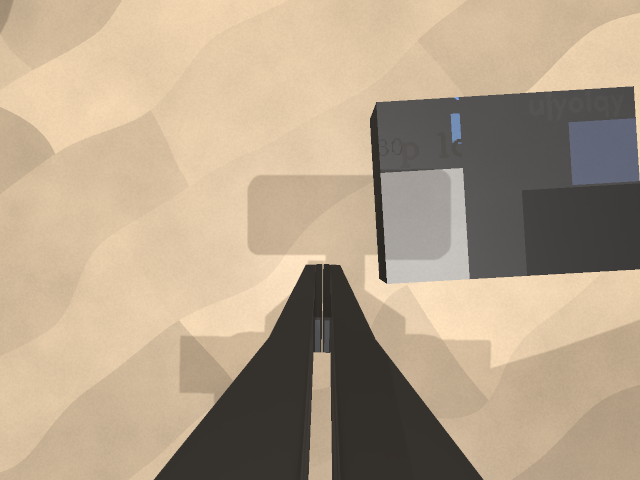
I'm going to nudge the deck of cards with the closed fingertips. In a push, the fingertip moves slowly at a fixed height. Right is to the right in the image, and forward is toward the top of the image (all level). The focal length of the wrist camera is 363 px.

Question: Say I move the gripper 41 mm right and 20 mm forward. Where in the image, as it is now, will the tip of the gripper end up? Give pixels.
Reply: [437, 223]

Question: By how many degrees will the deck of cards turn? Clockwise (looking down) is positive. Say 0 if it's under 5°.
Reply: 0

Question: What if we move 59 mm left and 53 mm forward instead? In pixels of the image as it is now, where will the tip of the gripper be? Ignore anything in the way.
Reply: [158, 132]

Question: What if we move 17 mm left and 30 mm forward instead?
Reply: [274, 193]

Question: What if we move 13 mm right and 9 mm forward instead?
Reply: [357, 253]
